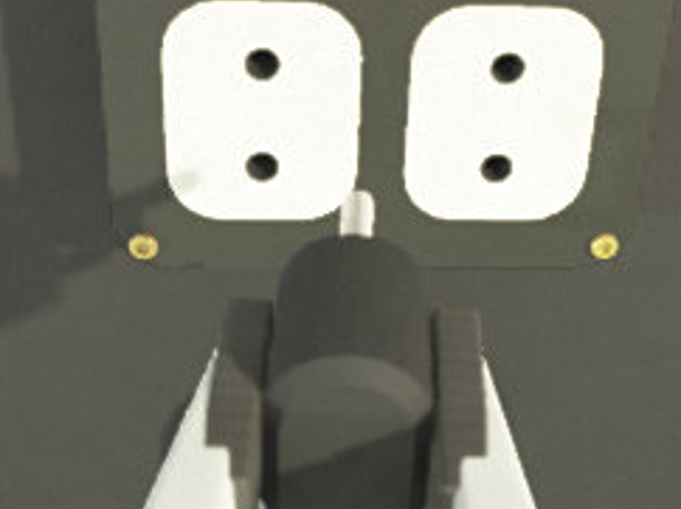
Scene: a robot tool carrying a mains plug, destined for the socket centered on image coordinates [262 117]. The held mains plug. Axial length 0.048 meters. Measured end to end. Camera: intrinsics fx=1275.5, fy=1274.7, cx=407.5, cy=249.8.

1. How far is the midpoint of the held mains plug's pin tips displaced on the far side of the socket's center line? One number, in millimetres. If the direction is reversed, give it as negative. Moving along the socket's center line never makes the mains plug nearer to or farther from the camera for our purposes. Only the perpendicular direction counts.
8.3
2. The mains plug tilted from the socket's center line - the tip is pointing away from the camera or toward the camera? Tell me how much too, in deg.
0°
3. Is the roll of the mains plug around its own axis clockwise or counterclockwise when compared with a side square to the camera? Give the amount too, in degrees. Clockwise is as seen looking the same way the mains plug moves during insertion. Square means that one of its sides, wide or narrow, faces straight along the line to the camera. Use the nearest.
0°
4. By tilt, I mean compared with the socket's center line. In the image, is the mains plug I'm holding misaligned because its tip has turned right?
Yes
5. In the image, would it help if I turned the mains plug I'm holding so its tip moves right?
No
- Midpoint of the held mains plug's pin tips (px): [355, 256]
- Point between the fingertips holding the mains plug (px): [350, 356]
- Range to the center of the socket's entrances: 21.5 cm
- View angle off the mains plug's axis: 33°
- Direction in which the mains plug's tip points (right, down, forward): [-0.01, -0.54, 0.84]
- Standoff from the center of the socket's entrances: 31.1 mm
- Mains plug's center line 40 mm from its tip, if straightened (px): [374, 431]
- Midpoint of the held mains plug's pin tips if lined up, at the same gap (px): [262, 213]
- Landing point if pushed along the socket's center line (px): [344, 156]
